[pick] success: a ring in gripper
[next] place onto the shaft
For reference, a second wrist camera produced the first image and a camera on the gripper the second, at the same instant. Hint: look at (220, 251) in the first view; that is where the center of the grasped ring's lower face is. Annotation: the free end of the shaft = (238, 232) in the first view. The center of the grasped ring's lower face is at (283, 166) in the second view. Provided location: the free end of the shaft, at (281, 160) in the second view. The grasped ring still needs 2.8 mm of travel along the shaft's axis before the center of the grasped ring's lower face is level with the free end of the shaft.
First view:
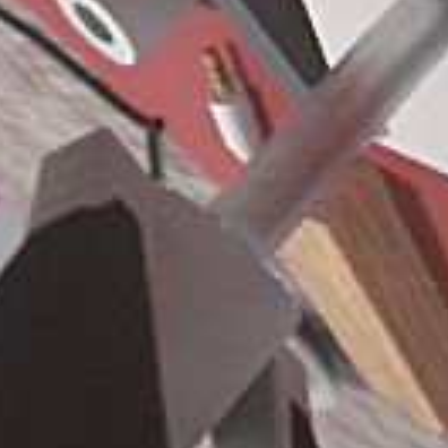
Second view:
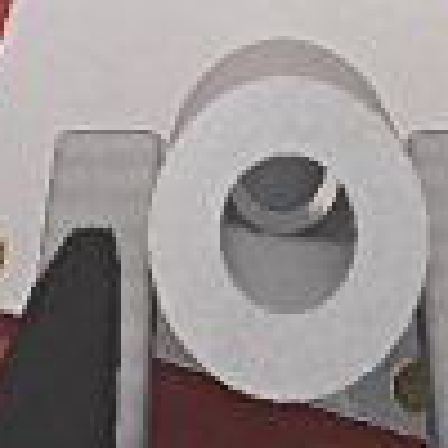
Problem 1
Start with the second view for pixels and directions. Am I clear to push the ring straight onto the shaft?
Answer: Yes. It's lined up and straight, so guide it straight on.
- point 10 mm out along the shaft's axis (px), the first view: (177, 301)
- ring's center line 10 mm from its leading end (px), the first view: (158, 321)
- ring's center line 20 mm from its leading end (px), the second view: (288, 232)
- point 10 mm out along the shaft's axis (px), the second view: (284, 189)
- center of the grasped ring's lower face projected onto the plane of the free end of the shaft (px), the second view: (282, 159)
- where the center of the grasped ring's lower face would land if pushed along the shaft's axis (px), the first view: (237, 231)
